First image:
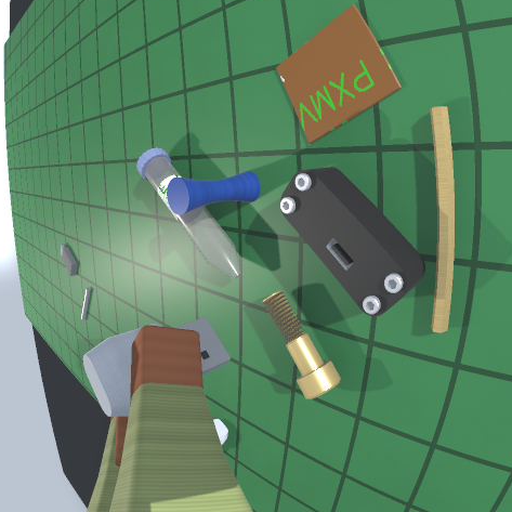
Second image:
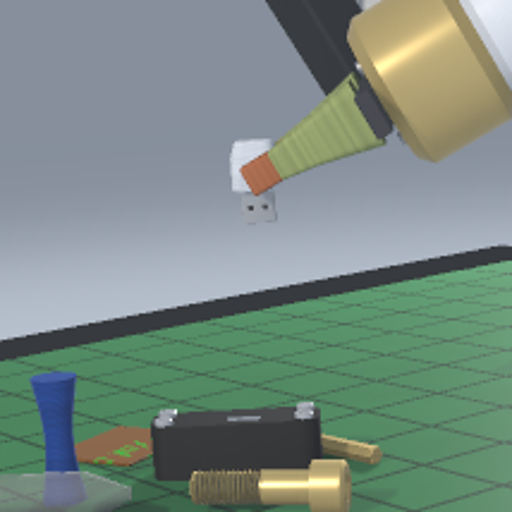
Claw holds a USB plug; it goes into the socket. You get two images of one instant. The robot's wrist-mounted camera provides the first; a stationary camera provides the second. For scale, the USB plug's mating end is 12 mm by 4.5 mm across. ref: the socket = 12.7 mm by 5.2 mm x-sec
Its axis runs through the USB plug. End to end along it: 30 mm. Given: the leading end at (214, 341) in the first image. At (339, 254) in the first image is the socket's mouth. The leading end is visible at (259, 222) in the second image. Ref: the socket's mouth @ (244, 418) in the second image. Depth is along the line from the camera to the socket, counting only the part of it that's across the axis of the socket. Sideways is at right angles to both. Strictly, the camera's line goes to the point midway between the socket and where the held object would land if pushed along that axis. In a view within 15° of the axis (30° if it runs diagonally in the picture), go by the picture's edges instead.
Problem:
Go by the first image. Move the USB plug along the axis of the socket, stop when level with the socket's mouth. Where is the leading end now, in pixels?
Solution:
(364, 268)

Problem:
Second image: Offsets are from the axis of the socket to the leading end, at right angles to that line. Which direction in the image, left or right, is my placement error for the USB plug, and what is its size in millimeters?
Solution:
Right, 11.1 mm

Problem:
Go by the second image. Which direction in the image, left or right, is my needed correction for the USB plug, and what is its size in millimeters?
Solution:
Left, 11.1 mm

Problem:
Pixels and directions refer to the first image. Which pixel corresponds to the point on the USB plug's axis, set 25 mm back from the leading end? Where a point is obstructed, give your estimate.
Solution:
(118, 378)

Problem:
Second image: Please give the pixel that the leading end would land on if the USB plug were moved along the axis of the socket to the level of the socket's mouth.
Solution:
(273, 414)

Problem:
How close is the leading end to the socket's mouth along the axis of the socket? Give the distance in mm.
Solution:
72.5 mm

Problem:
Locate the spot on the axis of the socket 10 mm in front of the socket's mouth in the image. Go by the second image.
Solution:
(242, 392)

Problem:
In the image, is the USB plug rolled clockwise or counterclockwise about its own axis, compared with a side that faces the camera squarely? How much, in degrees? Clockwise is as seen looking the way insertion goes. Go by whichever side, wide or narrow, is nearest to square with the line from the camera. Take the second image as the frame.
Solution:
Unclear from this view: probably between 32.0 degrees clockwise and 2.0 degrees counterclockwise. A closer look or another angle would help.

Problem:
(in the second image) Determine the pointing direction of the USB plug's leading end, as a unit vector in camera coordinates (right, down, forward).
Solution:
[0.09, 0.97, 0.22]

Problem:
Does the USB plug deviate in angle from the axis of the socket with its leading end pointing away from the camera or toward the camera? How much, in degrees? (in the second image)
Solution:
Away, 2.2 degrees

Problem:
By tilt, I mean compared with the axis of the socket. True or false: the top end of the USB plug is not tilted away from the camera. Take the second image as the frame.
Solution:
True

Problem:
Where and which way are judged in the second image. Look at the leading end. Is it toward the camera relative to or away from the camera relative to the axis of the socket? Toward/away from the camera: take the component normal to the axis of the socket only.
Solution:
Away

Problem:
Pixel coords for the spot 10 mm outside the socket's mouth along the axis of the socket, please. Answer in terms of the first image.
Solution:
(325, 260)

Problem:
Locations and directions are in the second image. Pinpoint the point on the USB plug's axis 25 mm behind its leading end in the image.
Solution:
(254, 153)

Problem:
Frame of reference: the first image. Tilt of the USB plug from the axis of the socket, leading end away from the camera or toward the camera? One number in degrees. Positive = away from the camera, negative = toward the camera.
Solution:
-2.1

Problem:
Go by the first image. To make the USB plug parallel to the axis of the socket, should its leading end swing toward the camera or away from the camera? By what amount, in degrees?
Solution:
Away, 2.1 degrees
